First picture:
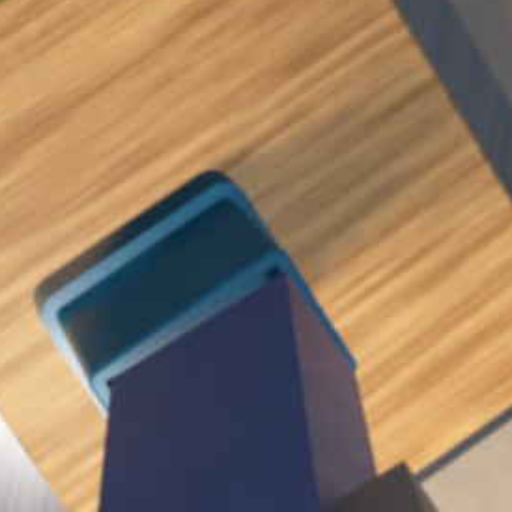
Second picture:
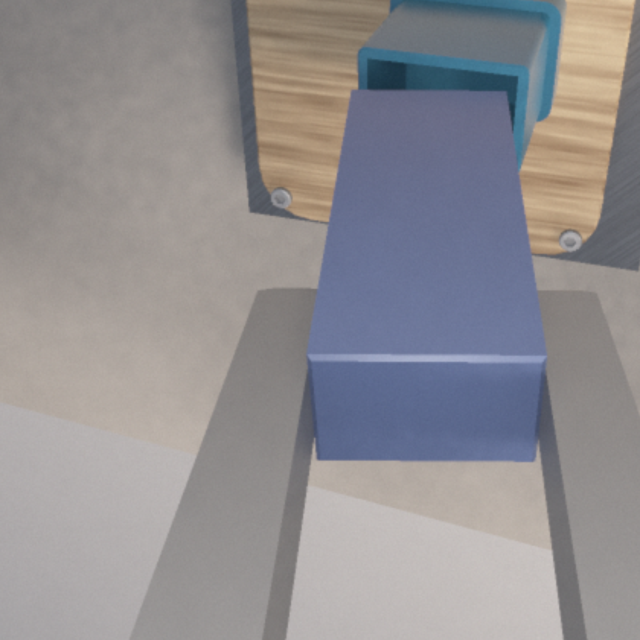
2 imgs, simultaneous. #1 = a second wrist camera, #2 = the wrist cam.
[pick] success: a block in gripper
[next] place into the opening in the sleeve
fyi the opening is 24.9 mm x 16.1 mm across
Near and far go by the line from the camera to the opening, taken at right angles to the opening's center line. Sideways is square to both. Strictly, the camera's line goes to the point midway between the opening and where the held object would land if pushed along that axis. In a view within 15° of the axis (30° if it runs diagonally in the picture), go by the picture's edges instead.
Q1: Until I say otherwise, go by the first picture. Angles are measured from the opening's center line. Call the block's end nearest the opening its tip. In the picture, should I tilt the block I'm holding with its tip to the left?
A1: Yes

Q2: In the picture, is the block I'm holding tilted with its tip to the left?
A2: No

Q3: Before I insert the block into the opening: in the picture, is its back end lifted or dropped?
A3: Dropped

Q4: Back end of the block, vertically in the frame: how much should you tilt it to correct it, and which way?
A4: 5°, up

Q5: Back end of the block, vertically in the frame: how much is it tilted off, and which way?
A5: 5°, down

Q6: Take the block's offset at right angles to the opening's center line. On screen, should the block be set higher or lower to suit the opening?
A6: lower

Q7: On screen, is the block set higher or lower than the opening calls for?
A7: higher

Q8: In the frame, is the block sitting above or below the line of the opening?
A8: Above
